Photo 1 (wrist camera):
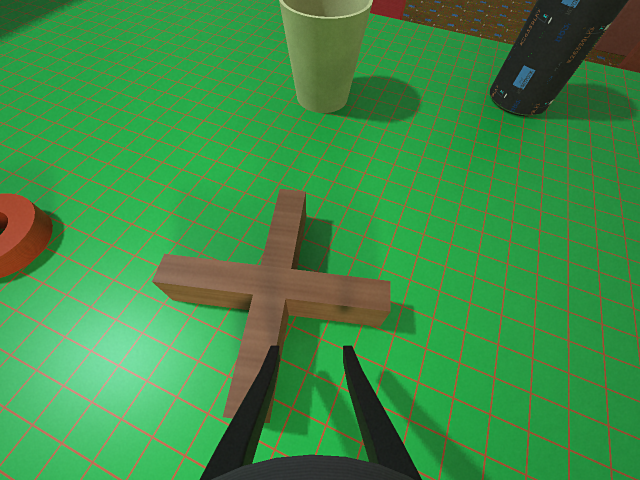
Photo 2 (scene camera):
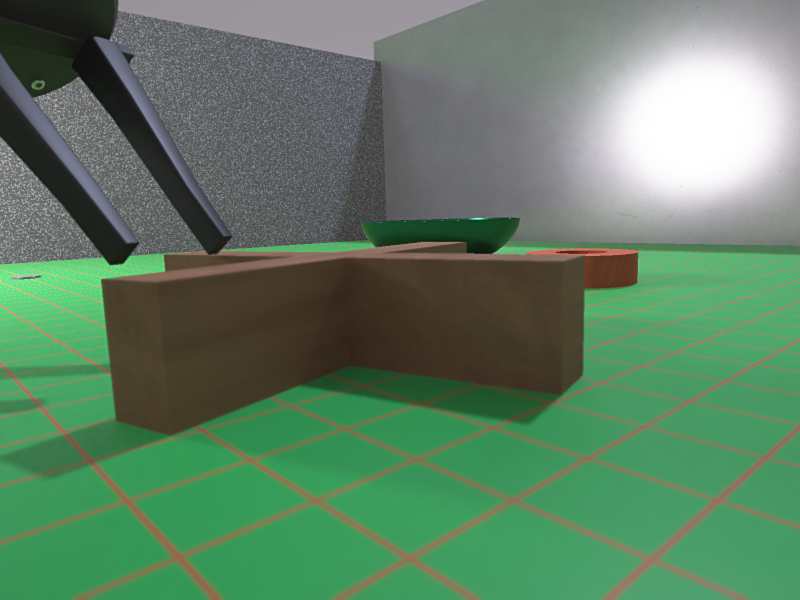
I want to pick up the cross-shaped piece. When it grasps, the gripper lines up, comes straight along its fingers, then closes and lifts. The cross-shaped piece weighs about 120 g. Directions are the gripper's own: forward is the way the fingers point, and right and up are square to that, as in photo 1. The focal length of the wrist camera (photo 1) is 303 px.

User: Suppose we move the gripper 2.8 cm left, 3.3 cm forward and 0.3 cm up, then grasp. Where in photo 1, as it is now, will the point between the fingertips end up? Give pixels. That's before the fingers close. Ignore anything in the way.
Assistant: (268, 324)

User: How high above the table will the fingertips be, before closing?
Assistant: 1.4 cm

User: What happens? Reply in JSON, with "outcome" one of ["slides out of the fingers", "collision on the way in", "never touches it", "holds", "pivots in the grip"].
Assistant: {"outcome": "holds"}
